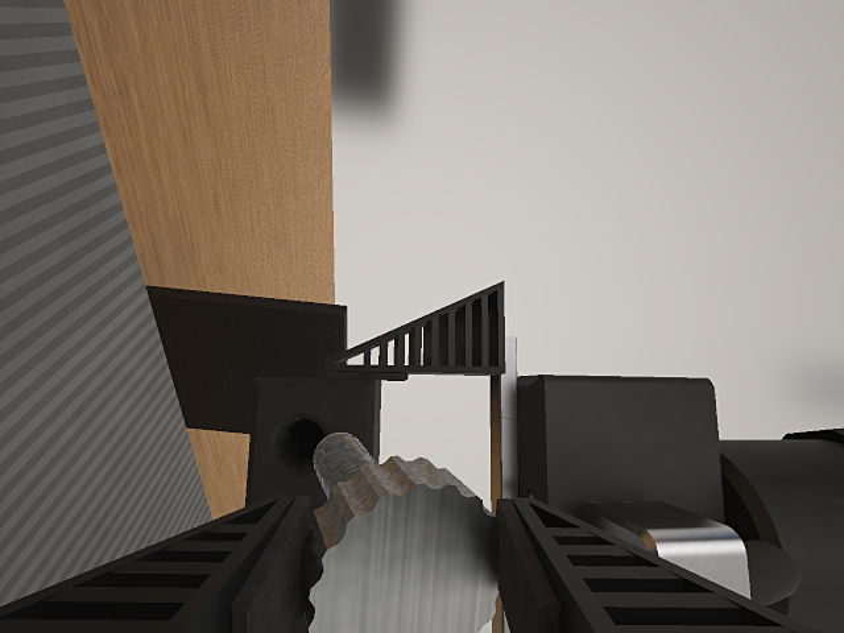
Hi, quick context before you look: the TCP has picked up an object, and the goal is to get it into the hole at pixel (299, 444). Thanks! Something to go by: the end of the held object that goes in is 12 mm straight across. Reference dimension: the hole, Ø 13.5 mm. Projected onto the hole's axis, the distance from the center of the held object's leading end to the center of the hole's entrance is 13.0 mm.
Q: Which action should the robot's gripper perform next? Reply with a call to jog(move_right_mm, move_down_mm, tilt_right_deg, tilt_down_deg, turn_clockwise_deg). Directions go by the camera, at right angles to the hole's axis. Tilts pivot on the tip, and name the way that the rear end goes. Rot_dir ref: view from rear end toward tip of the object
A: jog(-12.2, -1.0, -21, -13, 0)
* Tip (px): [337, 455]
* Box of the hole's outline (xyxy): [273, 418, 324, 470]
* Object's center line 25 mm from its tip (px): [365, 502]
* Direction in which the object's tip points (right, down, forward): [-0.38, -0.07, 0.92]
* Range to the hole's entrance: 12.9 cm
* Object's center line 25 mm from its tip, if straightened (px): [316, 475]
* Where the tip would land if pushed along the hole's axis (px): [345, 448]
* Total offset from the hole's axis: 12 mm
